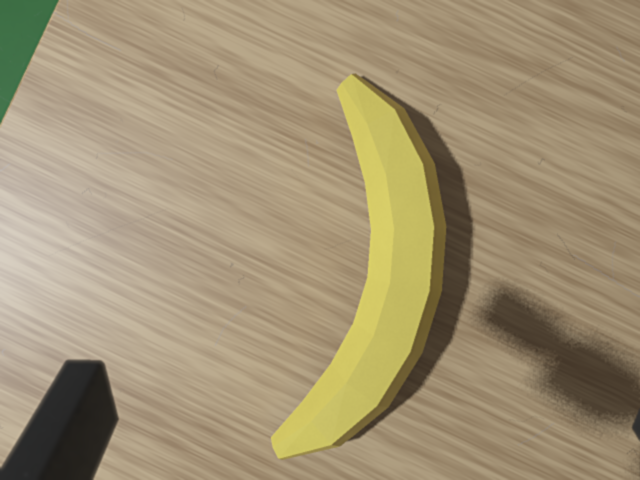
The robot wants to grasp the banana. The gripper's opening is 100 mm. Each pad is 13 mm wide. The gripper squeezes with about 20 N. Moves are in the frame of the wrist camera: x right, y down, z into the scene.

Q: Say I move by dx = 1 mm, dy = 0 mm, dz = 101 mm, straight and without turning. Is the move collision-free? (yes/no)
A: yes

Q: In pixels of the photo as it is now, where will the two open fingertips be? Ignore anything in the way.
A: (217, 315) and (484, 319)

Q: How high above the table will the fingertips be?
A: 38 mm
